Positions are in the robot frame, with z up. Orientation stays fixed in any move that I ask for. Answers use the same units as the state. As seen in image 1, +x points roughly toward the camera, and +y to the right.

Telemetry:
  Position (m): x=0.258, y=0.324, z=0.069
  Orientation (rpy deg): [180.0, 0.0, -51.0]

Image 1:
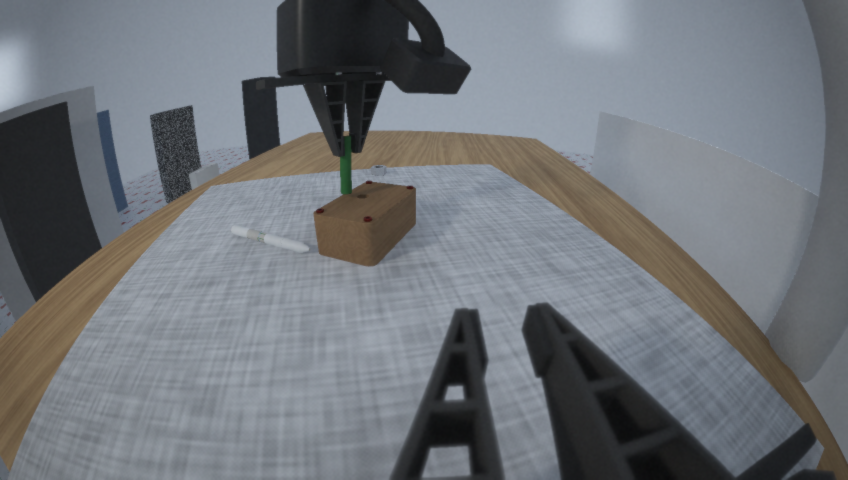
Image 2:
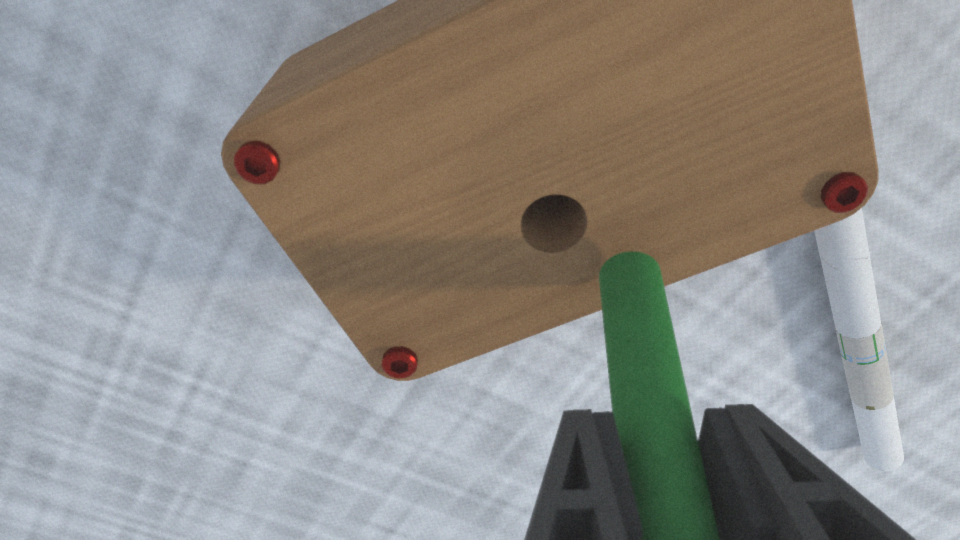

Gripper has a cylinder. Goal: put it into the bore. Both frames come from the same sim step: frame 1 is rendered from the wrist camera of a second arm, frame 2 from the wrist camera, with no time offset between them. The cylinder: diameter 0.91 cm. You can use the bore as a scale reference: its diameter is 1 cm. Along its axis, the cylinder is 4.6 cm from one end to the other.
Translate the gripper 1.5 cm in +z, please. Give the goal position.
x=0.258, y=0.324, z=0.084
